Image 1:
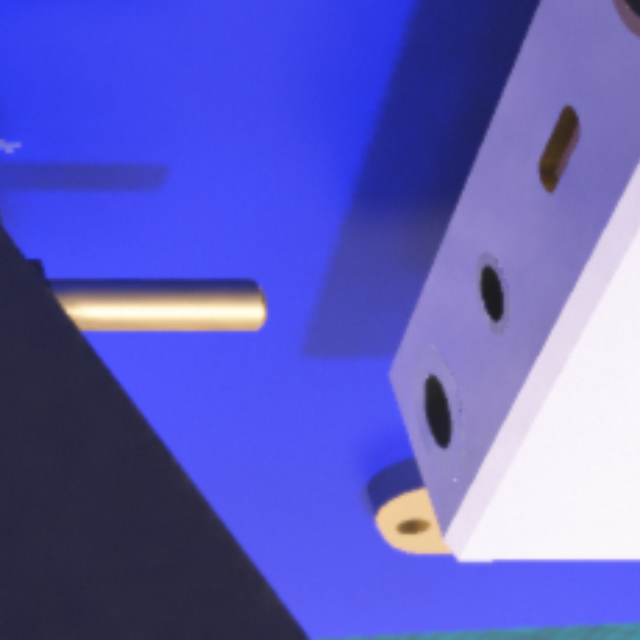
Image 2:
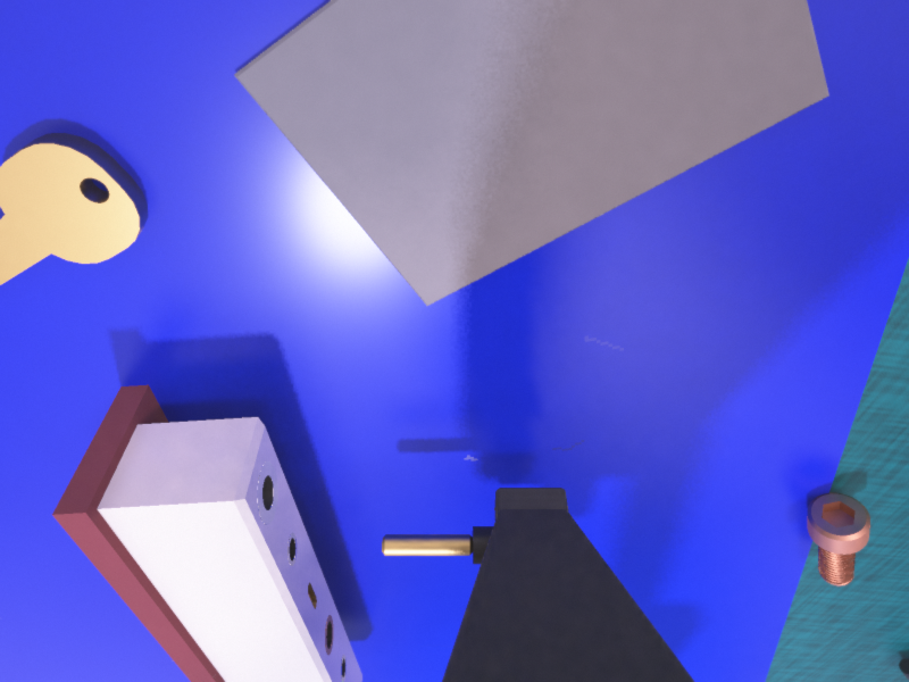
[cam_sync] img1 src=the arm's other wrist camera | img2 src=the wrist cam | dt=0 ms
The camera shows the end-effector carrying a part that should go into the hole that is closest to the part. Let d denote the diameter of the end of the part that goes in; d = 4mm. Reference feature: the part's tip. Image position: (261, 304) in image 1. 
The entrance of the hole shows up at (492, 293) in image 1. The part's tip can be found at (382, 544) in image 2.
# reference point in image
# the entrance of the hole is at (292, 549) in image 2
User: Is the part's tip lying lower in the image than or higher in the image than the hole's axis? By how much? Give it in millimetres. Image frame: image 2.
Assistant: 0.1 mm lower
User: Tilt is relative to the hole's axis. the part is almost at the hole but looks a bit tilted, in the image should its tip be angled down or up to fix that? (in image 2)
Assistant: its tip should be angled down.
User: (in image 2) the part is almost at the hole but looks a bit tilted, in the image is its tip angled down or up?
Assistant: its tip is angled up.
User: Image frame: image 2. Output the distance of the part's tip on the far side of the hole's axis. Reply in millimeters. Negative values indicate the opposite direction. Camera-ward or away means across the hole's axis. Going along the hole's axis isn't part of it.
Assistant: -0.5
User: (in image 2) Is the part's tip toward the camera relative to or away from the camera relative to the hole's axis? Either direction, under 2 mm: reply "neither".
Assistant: neither
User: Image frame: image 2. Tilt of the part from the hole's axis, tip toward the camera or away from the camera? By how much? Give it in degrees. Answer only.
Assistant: 2.6° toward
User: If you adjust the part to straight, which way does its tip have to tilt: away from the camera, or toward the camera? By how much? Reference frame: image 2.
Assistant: Away from the camera, 2.6 degrees
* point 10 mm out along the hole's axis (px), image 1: (365, 295)
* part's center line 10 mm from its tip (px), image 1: (138, 304)
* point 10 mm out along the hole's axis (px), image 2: (341, 546)
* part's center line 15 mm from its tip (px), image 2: (457, 544)
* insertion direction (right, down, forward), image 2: [-1.00, 0.07, 0.03]
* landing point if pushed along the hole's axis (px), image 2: (291, 550)
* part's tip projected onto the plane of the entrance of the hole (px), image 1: (493, 300)
